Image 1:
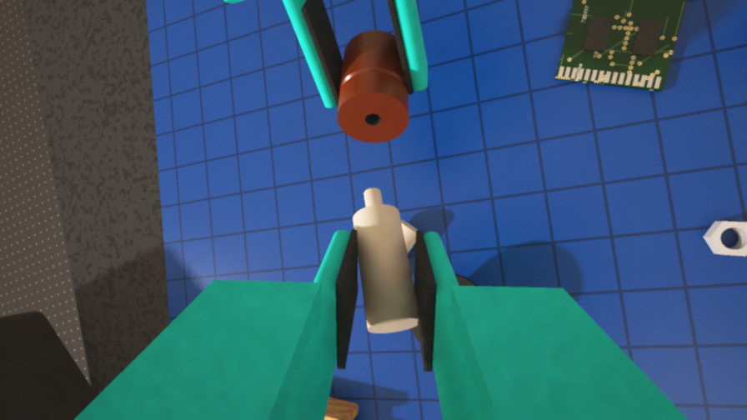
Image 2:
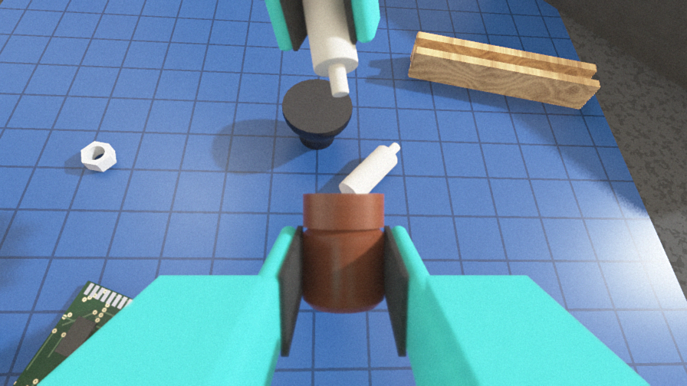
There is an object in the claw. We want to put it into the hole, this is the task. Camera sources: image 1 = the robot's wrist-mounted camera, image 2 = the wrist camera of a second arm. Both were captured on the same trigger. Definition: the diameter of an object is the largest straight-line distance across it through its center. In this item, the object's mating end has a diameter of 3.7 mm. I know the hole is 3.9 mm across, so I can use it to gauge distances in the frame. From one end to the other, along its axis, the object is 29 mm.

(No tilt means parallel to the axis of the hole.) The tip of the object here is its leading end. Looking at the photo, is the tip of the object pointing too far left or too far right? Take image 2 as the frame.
It's pointing too far right.
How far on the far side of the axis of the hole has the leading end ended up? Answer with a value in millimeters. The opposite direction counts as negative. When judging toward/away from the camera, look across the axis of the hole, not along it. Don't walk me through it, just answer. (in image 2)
-0.4
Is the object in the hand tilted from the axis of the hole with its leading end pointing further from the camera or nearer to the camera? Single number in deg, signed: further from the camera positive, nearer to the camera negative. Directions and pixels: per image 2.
-3
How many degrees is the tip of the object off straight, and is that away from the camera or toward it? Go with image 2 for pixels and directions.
3°, toward the camera
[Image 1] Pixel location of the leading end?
(372, 192)
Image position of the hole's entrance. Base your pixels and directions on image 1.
(373, 119)
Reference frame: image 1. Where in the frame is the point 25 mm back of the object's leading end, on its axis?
(390, 302)
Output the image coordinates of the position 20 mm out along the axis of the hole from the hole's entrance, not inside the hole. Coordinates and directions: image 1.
(370, 186)
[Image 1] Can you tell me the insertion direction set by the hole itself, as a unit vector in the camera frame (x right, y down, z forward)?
[0.03, -0.86, 0.51]
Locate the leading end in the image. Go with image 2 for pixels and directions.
(340, 94)
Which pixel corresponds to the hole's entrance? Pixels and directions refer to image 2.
(343, 193)
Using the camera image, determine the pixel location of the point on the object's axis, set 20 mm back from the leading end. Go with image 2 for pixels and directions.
(326, 8)
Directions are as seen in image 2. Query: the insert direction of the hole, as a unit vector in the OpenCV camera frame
[0.00, 1.00, -0.01]
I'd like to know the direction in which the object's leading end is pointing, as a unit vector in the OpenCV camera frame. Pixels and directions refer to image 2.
[0.16, 0.98, -0.07]
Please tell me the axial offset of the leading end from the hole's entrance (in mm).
21.9 mm
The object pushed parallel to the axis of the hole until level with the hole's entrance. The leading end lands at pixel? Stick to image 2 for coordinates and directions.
(340, 193)
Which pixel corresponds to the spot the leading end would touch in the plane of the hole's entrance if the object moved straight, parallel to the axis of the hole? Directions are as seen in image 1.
(375, 118)
